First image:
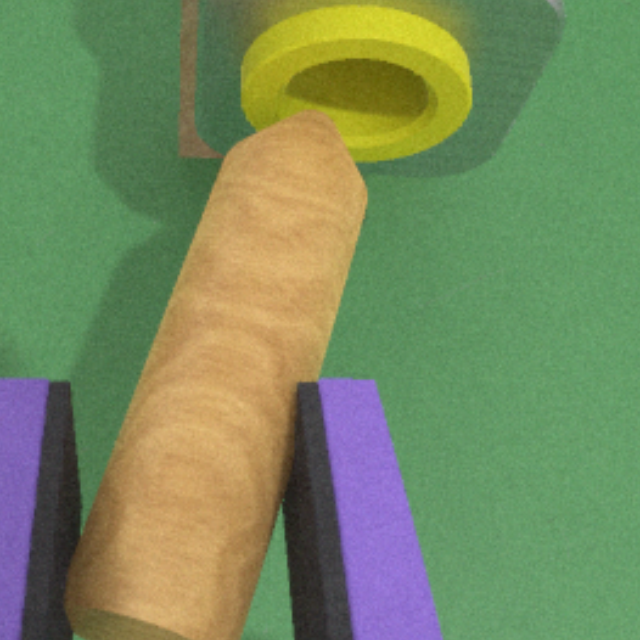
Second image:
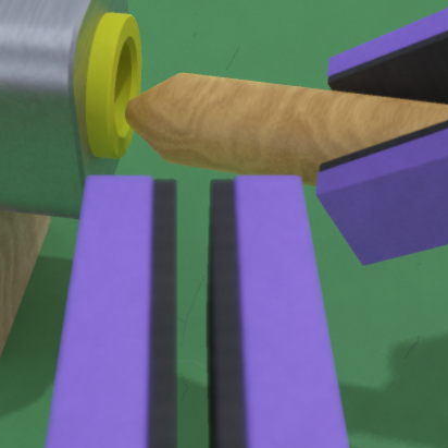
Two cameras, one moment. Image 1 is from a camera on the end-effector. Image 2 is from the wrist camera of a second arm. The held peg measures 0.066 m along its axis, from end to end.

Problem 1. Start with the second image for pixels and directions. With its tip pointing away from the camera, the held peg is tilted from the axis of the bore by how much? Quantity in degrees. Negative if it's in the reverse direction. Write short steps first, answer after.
If it were straight, the held peg would be seen about 78° from end-on
It's seen about 60° from end-on
Its rear end leans 78 - 60 = 18° nearer to the camera, so its tip points further from the camera
=> 18
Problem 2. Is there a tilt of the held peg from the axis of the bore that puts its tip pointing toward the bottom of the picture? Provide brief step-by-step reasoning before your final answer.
Tip at [131, 111]
30 mm back along its center line: [272, 131]
If it were straight, that would be at [285, 126]
The difference has a component of 5.5 px toward the bottom of the picture
At about 5.44 px/mm, that's 5.5 / 5.44 = 1.0 mm
Its rear end leans asin(1.0 / 30) = 2° that way, so its tip points toward the top of the picture
=> no
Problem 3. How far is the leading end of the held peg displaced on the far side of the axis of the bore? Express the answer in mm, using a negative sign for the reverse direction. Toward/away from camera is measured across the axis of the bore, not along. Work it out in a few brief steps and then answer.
The second image: tip at [131, 111], bore at [126, 87]
The first image: tip at [314, 124], bore at [356, 105]
Let g be the gap along the axis, d the offset away from the second image's camera, and s the offset downward in the second image
s ≈ 4.5 mm
In the second image it looks 1.4 mm out along the axis: 0.98 g + 0.22 d = 1.4
In the first image it looks -5.2 mm across the axis (right is positive): 0.64 d - 0.77 s = -5.2
Solving: g = 2.0 mm, d = -2.7 mm
=> -2.7
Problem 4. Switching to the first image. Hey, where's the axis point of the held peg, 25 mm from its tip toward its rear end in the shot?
[261, 285]
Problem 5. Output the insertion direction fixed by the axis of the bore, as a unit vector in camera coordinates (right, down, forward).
[0.05, -0.98, 0.20]
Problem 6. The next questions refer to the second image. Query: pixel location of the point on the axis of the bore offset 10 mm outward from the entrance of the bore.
[176, 92]
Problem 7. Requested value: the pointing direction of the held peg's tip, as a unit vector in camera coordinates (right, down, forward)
[-0.88, -0.20, 0.44]
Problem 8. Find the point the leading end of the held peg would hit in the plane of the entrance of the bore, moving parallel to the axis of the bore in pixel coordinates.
[121, 110]
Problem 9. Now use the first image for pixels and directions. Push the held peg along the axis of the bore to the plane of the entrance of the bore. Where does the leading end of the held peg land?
[314, 110]
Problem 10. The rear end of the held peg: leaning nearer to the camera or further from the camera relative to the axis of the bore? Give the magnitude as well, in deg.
12° nearer
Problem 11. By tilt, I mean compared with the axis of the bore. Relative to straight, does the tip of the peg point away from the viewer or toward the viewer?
away
